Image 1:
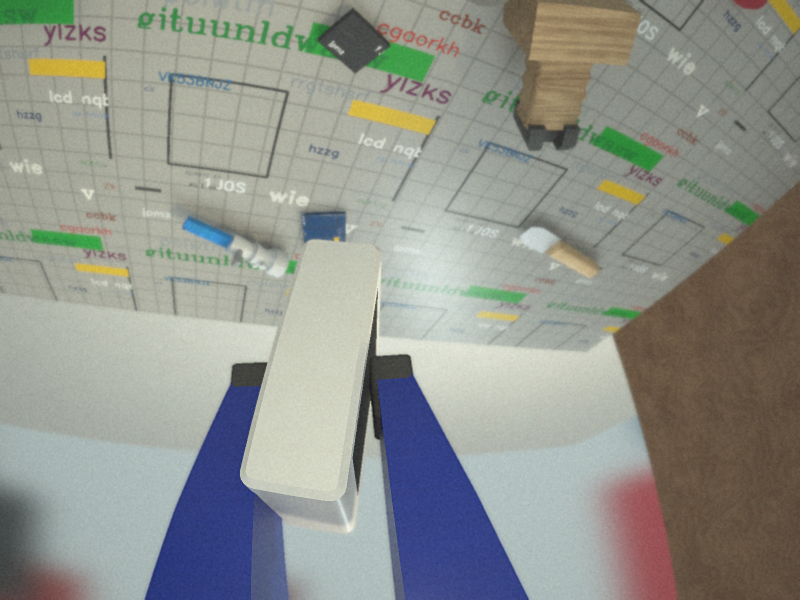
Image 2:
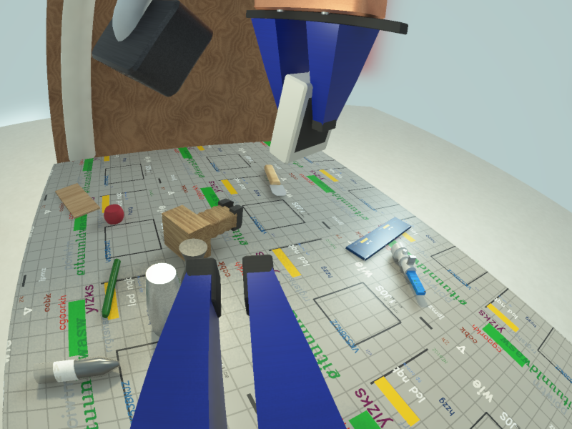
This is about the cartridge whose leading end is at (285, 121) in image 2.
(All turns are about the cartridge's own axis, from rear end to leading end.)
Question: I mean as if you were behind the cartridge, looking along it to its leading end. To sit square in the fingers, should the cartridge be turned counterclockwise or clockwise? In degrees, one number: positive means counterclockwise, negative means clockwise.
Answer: -11.6
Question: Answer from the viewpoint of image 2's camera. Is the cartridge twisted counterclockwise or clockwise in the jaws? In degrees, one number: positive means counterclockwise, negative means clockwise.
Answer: -11.6
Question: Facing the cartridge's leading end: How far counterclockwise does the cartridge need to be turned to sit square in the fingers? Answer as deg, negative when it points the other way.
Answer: 11.6
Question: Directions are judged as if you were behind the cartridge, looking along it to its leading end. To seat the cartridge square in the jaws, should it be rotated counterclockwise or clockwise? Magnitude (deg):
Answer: 11.6° clockwise
